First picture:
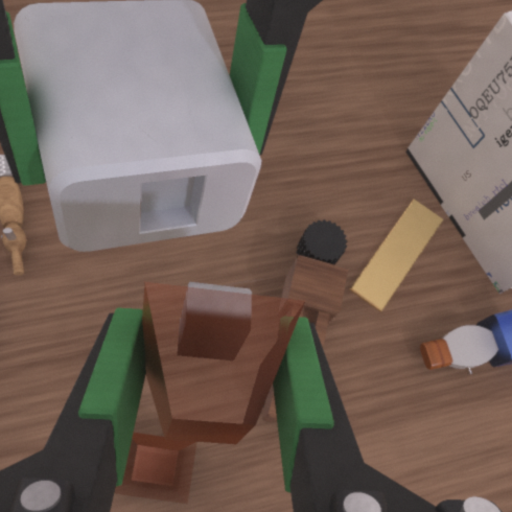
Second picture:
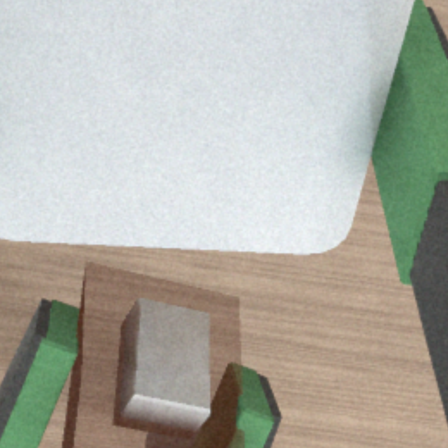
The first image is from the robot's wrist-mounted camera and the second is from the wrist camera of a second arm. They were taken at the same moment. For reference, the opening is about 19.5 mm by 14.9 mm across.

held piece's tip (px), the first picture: (213, 303)
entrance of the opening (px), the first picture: (171, 206)
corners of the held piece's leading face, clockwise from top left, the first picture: (189, 281), (249, 288), (233, 322), (181, 317)
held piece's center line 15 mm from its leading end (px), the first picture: (210, 371)
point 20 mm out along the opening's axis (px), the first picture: (192, 276)
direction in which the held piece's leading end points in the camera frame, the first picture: [0.03, -0.92, 0.38]
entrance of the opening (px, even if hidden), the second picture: (185, 168)
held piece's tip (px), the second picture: (174, 351)
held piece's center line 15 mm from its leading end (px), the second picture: (141, 397)
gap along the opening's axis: 31.8 mm
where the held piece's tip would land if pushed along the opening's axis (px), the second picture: (185, 221)
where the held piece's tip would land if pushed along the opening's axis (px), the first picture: (175, 181)
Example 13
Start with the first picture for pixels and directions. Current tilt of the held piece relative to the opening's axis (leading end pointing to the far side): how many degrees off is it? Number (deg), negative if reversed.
5.4
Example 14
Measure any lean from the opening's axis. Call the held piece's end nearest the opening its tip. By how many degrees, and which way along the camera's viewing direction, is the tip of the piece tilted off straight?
5.4° away from the camera
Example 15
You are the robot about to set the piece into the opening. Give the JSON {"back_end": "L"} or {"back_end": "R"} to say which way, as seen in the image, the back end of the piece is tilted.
{"back_end": "L"}
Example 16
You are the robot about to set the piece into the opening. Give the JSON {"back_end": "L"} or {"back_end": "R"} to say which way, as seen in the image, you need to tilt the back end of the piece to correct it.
{"back_end": "R"}
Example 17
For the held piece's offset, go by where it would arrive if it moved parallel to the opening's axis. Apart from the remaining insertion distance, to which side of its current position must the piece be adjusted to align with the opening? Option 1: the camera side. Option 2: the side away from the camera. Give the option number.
2
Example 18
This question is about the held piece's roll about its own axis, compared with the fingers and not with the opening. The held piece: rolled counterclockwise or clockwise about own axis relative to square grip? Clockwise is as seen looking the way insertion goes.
clockwise
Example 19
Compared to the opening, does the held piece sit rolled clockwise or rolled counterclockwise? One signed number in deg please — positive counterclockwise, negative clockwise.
-0.6
